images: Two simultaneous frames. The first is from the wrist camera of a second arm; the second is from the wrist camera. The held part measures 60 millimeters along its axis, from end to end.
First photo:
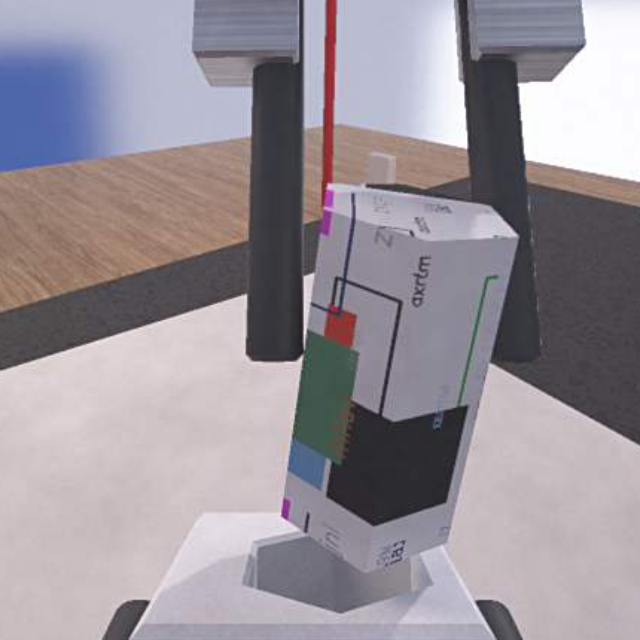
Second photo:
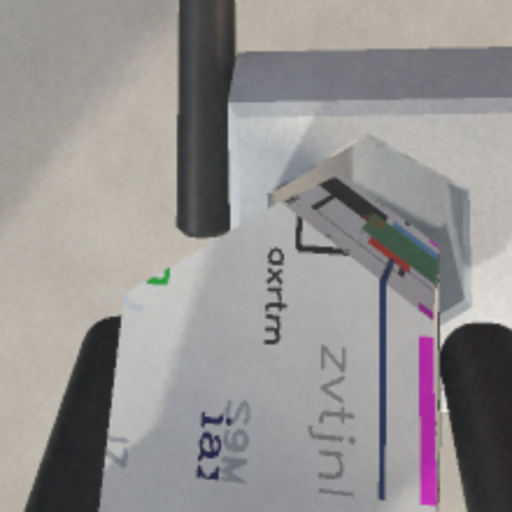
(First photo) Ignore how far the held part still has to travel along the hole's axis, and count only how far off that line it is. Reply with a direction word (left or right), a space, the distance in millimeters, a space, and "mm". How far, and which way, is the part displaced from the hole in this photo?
right 5 mm
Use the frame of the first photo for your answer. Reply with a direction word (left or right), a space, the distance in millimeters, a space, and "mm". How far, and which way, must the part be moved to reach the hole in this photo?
left 5 mm
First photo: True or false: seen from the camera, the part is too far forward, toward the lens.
False
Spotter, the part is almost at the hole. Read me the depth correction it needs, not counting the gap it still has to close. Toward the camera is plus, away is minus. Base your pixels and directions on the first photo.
+1 mm
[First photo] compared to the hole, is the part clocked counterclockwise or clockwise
clockwise
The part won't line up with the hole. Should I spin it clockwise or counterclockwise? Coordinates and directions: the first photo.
Spin it 2° counterclockwise.
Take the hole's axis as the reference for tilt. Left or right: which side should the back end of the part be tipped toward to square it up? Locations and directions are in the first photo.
Left
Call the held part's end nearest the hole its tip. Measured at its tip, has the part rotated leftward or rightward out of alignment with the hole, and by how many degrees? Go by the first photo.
Leftward, 9°
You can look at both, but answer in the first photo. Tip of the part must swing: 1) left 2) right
2
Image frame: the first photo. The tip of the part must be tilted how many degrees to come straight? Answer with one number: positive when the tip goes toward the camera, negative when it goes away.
+27°
